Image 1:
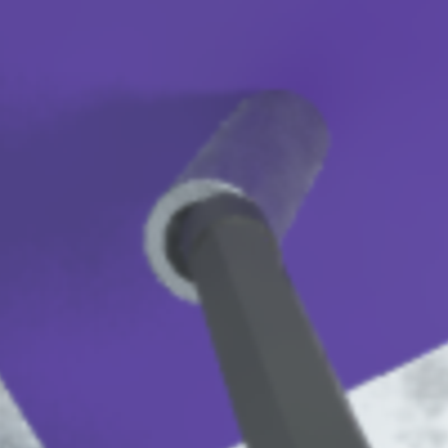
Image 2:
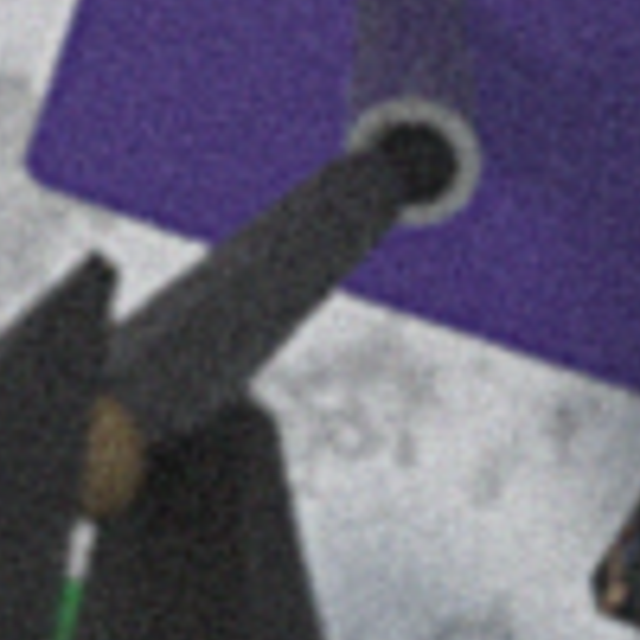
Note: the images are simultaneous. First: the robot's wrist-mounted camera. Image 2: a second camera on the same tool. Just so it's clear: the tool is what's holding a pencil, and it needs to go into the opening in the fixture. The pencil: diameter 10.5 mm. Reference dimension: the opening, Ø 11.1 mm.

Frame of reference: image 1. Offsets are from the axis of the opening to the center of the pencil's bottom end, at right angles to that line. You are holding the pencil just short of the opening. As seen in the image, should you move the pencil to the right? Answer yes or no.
No
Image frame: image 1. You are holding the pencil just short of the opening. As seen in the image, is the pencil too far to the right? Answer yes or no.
Yes
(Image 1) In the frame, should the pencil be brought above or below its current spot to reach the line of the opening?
Below
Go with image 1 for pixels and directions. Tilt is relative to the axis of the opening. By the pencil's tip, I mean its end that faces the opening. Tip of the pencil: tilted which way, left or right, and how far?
17° to the left
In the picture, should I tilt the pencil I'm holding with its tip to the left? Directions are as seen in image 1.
No
